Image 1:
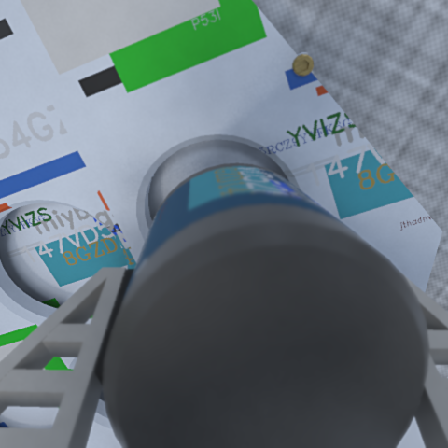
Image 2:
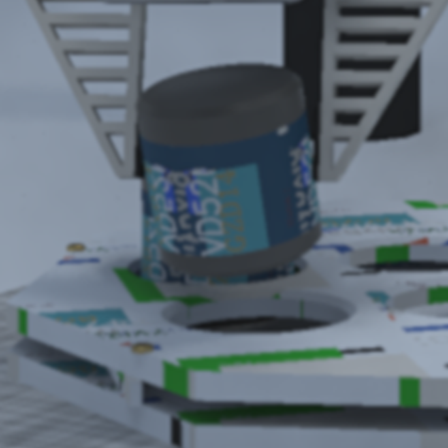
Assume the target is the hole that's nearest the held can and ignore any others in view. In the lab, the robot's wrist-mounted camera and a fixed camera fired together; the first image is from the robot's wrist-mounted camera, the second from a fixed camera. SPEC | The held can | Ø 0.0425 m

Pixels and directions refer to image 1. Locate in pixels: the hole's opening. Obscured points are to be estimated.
[219, 215]

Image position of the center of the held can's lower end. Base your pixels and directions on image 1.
[233, 243]

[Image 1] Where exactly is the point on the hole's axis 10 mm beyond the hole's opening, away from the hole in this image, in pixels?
[218, 233]

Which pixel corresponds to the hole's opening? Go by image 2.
[259, 310]

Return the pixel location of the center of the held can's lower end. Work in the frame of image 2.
[242, 249]

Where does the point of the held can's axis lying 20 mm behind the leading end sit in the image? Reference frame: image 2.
[231, 177]

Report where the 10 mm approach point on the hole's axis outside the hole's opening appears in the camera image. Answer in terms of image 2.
[259, 273]

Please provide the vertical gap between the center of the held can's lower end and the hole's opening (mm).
16.4

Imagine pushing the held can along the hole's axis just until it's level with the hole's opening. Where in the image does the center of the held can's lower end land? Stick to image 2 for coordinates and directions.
[243, 311]

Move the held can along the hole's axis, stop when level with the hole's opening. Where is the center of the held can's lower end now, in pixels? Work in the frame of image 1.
[233, 213]

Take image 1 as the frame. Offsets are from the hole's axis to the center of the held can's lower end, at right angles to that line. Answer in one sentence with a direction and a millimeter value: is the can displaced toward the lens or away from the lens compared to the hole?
It is displaced 1.0 mm toward the lens.

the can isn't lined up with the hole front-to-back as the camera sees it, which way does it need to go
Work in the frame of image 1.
back, away from the camera

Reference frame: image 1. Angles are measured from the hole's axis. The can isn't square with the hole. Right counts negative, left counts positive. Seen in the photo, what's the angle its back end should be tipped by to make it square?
6°

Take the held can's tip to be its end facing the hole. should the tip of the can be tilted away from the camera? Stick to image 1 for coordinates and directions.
no

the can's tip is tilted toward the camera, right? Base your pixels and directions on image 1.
no
